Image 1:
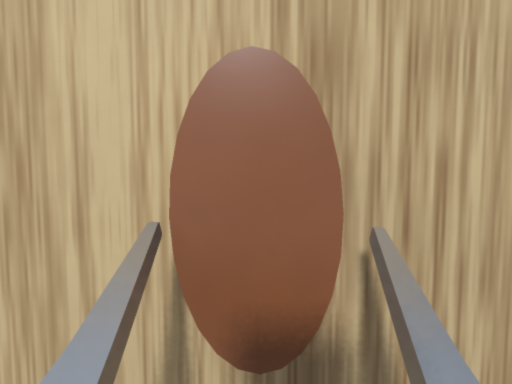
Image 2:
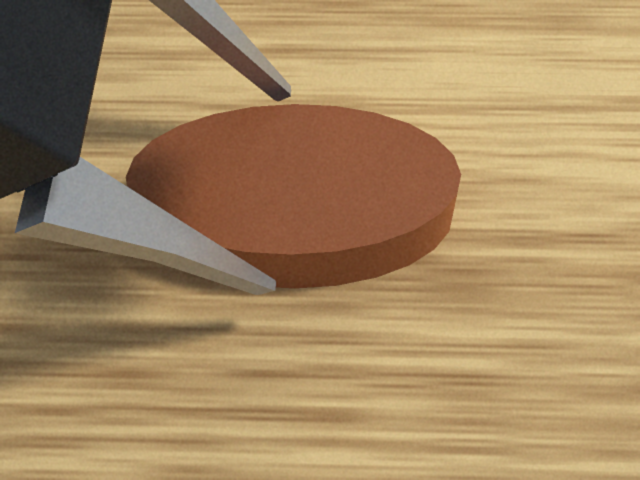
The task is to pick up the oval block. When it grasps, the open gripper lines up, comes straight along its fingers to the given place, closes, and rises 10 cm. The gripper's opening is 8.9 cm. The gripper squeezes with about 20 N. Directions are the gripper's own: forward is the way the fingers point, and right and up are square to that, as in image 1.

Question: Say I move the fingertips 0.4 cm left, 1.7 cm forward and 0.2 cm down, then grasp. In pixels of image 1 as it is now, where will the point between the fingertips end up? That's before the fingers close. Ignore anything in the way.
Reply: [255, 207]

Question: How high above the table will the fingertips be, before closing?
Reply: 1.3 cm

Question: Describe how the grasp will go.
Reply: It's held firmly, and lifts cleanly.

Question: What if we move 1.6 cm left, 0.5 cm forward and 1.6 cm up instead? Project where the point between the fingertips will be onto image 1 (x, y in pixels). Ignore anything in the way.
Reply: [225, 192]

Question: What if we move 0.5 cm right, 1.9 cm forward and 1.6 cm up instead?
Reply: [276, 173]
